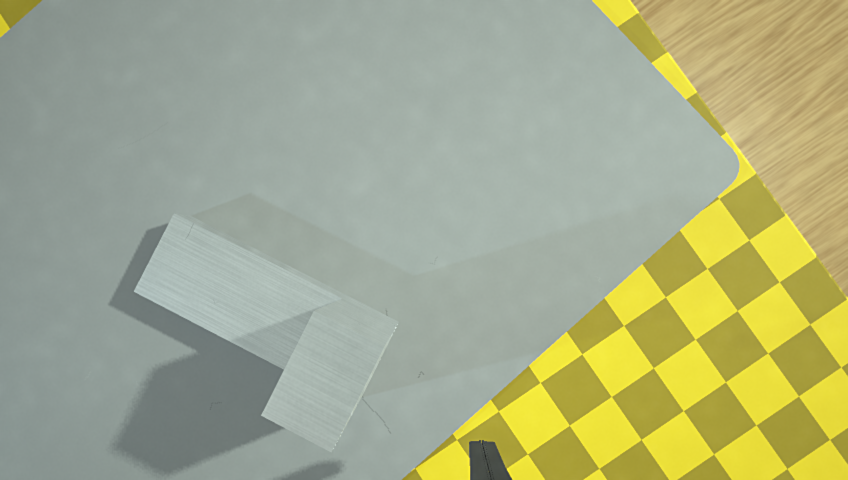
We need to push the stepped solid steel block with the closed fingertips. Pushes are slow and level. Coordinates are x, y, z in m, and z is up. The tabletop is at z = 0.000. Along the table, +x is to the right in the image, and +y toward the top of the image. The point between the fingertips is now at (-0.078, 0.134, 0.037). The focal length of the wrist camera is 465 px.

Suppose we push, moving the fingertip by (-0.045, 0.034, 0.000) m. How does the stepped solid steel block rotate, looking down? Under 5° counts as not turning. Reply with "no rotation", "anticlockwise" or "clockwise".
anticlockwise
